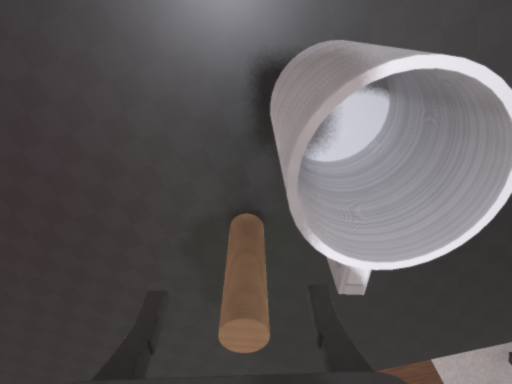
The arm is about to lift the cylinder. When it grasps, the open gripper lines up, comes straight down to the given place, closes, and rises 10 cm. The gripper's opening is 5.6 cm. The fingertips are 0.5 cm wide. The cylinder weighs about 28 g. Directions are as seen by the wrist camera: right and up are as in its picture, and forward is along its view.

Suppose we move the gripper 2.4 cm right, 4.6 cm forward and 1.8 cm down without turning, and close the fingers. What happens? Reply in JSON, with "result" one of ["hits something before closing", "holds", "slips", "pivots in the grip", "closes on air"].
{"result": "hits something before closing"}
